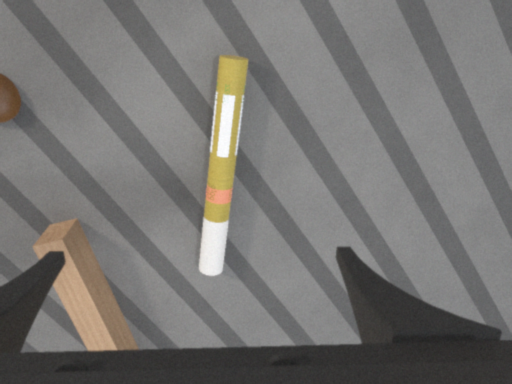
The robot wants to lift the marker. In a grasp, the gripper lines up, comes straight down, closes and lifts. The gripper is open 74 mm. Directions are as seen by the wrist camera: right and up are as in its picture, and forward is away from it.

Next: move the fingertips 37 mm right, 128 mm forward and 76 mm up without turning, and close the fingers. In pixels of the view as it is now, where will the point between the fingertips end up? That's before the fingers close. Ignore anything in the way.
[294, 88]

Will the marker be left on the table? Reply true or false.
true
